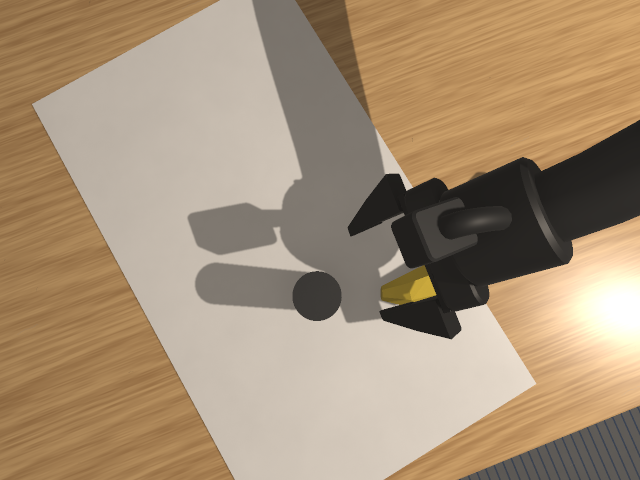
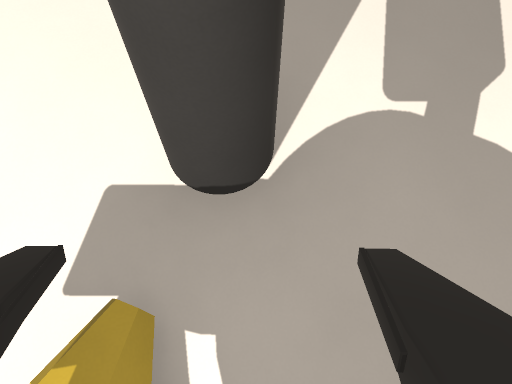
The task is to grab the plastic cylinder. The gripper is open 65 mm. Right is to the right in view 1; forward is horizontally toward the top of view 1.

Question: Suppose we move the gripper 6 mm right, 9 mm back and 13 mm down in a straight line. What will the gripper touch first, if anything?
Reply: Nothing
